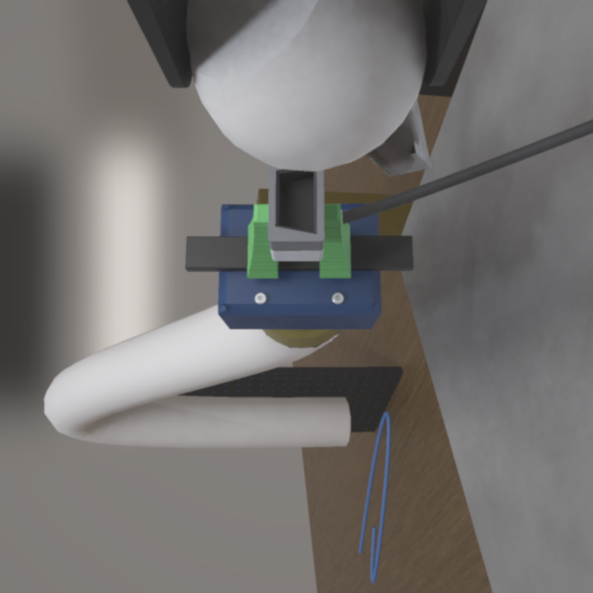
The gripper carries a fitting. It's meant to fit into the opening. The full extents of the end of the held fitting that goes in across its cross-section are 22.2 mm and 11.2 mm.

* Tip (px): (409, 145)
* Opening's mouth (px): (296, 198)
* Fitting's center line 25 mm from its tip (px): (364, 100)
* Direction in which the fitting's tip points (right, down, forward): [0.57, 0.21, 0.79]
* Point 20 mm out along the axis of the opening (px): (294, 172)
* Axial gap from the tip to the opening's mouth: 36.4 mm
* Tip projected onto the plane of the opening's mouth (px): (390, 197)
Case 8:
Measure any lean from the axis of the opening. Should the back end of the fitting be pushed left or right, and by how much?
Right, 34°
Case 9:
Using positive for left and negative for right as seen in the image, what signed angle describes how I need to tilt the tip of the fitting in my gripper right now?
34°
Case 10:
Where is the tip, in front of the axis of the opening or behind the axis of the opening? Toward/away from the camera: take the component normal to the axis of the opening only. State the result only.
Behind
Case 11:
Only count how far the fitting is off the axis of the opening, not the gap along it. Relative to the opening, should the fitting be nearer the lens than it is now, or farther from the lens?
Nearer
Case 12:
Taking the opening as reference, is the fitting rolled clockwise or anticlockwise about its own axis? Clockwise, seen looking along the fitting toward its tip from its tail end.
Anticlockwise
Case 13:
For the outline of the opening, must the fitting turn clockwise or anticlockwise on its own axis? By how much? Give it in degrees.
8 degrees clockwise
